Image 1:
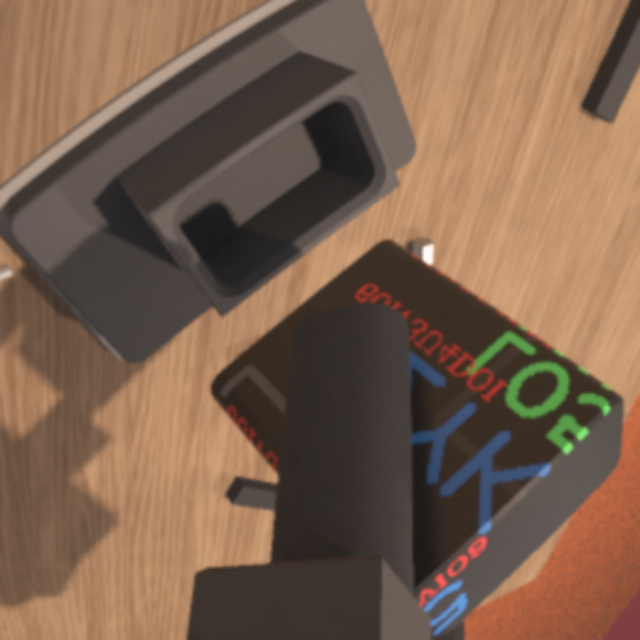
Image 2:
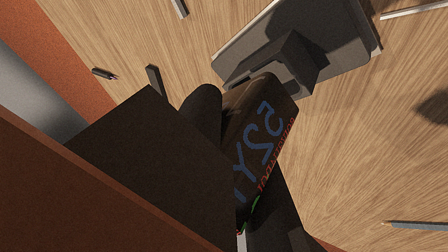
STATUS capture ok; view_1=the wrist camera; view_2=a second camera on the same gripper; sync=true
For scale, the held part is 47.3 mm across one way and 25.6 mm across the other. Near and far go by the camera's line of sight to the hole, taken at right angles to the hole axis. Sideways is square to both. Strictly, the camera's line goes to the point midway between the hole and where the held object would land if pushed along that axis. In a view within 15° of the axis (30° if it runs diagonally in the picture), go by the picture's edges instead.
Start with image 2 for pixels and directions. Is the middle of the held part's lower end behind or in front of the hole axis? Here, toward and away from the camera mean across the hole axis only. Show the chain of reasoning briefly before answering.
Image 2: leading end at x=250, y=105, hole at x=261, y=90
Image 1: leading end at x=320, y=343, hole at x=286, y=197
Let g be the gap along the axis, d the offset away from image 2's camera, and s the offset to the right in image 2
s ≈ -1.3 mm
In image 2 it looks 9.1 mm out along the axis: 0.68 g + 0.73 d + 0.01 s = 9.1
In image 1 it looks 19.3 mm across the axis (down is positive): -0.99 d + 0.12 s = 19.3
Solving: g = 34.5 mm, d = -19.7 mm
Answer: in front
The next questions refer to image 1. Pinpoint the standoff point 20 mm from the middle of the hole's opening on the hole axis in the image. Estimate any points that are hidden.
x=330, y=230
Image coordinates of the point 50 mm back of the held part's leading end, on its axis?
x=494, y=499
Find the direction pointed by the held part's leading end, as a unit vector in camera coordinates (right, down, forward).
[-0.59, -0.55, 0.59]
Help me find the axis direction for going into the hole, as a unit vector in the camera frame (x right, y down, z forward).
[-0.54, -0.56, 0.62]
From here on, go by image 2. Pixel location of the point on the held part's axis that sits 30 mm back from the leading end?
x=221, y=148
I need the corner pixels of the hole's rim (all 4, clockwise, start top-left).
x=228, y=89, x=278, y=59, x=302, y=92, x=249, y=112
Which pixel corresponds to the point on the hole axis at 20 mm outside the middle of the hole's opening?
x=250, y=109
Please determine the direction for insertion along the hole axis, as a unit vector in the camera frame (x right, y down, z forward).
[0.44, -0.72, 0.54]
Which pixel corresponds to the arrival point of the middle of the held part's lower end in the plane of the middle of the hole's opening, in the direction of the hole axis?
x=271, y=69
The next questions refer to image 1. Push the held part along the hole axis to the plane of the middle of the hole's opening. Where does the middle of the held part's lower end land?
x=247, y=269
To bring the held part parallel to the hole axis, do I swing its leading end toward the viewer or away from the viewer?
away
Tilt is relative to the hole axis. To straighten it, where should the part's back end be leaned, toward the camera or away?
It should be leaned toward the camera.
